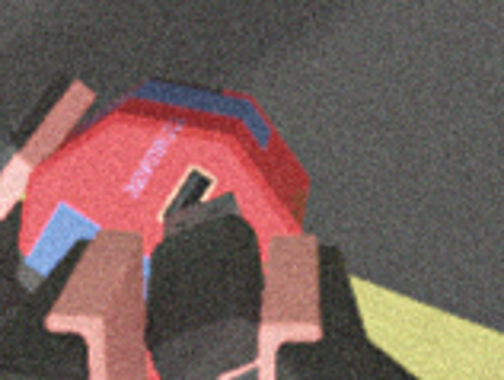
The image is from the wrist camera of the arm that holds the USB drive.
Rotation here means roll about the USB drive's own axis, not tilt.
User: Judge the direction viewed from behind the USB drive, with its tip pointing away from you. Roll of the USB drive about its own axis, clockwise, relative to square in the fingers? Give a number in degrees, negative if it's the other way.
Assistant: -23

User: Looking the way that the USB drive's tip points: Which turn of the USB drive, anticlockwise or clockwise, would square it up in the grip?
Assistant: clockwise

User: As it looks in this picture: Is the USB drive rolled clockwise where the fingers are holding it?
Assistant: no
